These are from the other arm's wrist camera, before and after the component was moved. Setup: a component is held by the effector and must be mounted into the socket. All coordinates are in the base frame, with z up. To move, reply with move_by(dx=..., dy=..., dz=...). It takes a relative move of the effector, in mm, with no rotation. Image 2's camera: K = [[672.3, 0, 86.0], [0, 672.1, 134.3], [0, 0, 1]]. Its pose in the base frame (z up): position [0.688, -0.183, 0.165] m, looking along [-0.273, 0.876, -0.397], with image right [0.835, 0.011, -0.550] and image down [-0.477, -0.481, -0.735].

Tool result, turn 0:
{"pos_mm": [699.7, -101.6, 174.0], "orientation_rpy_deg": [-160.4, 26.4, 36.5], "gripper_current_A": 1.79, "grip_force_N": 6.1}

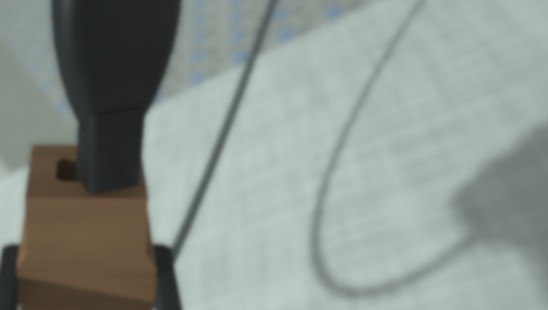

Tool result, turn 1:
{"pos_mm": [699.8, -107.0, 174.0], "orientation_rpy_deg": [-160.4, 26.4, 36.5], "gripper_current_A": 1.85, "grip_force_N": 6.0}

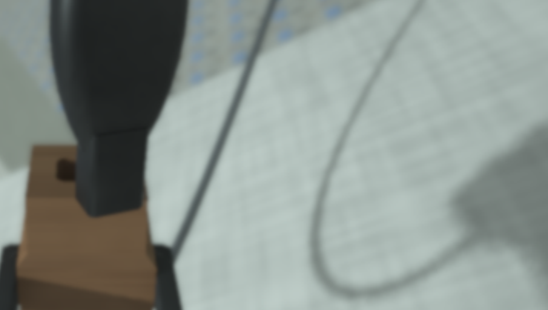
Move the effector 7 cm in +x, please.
move_by(dx=70.0, dy=0.0, dz=0.0)
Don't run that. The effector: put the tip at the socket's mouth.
move_by(dx=-3.5, dy=11.2, dz=0.3)
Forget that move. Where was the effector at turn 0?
[699.7, -101.6, 174.0]
